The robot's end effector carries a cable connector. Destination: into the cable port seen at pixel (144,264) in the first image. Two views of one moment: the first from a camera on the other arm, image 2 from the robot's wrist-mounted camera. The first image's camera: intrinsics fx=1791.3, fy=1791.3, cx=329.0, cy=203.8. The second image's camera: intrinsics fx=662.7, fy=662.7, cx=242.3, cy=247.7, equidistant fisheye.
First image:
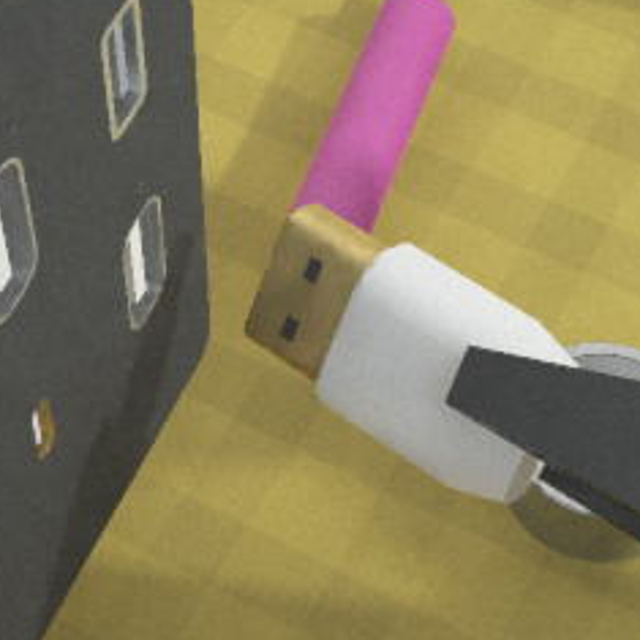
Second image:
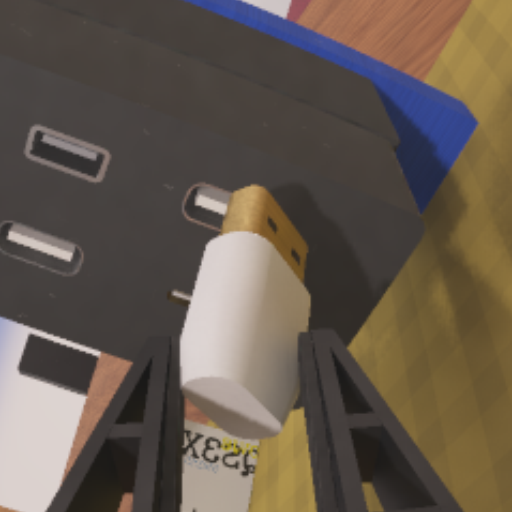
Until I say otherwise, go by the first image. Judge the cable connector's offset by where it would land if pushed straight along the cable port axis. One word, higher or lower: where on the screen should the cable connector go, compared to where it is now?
lower
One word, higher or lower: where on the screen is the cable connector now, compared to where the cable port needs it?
higher
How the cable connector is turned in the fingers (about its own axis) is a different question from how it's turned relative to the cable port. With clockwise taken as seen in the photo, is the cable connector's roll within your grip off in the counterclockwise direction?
Yes
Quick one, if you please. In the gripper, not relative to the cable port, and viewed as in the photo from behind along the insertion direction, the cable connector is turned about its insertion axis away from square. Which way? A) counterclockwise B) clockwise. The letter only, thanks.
A
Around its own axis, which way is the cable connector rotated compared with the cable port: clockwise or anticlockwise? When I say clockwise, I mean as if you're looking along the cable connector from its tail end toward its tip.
Clockwise
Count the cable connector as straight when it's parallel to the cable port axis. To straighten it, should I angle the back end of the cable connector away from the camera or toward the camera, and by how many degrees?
Away from the camera, 10.5 degrees
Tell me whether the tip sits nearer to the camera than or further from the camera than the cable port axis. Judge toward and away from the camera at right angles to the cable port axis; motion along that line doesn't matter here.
Further
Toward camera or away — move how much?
6.9 mm toward the camera.
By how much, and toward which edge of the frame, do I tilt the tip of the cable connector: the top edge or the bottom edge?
10.9° toward the bottom edge
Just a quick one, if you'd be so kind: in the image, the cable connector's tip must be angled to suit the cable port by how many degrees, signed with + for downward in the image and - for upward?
+10.9°
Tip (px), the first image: [280, 269]
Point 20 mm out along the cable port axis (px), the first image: [328, 334]
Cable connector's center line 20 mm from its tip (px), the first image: [438, 370]
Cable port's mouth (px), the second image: [231, 214]
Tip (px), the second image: [269, 223]
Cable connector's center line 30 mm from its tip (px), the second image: [236, 392]
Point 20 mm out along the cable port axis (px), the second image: [227, 285]
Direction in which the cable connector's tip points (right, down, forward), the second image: [0.16, -0.71, 0.68]
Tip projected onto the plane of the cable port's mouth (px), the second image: [268, 187]
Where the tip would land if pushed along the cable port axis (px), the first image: [179, 231]
